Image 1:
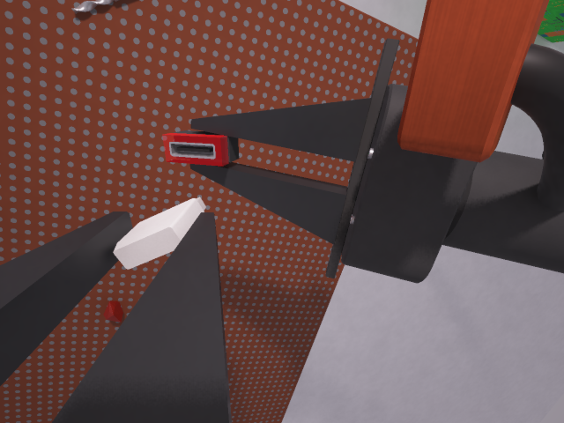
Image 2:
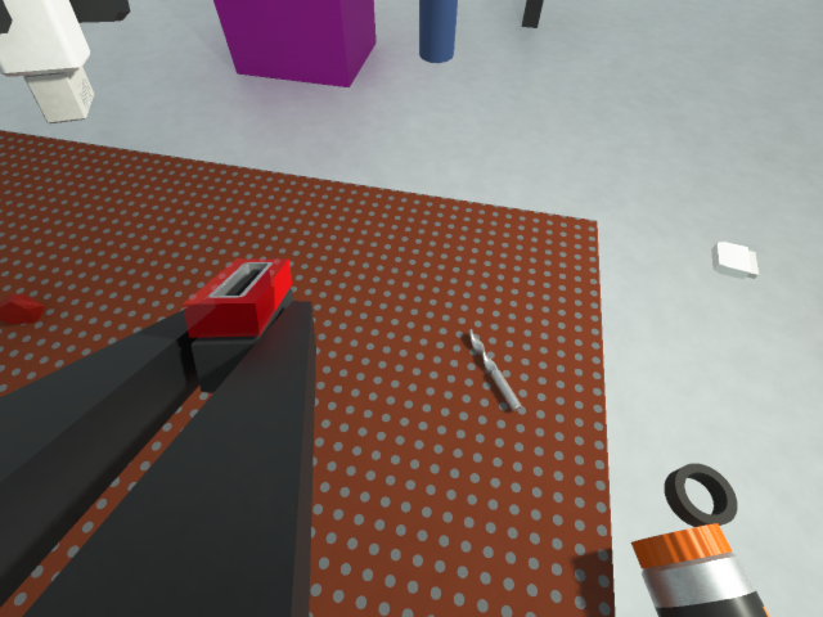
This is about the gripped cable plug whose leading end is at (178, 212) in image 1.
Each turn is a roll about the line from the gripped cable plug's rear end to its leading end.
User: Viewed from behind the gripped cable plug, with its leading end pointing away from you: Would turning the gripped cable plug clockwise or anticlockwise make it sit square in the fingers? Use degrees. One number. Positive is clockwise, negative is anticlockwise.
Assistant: +25

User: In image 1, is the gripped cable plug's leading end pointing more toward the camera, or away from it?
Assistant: Away
